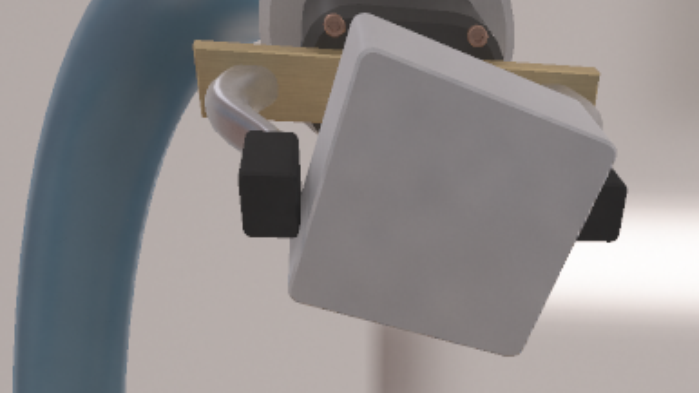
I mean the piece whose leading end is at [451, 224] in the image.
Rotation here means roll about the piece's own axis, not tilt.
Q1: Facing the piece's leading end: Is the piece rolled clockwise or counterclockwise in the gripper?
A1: clockwise

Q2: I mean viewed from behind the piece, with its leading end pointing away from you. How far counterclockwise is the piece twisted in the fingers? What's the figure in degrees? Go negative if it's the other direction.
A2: +18

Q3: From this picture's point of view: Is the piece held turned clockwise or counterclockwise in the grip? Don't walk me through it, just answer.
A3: clockwise

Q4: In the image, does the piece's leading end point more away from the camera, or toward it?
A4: toward
